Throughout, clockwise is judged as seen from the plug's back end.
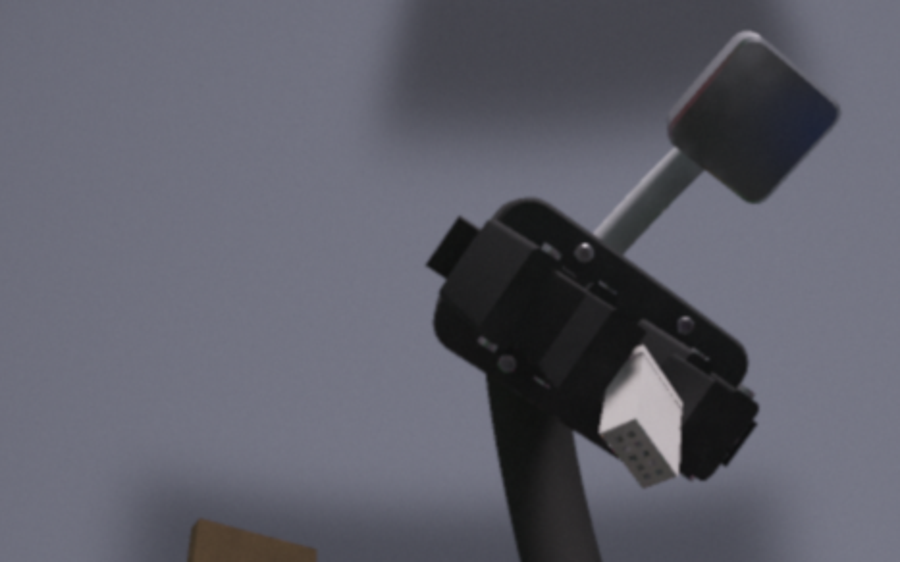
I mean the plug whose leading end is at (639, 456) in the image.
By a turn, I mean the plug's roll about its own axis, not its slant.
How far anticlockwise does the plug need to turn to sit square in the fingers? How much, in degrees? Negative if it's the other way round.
-22
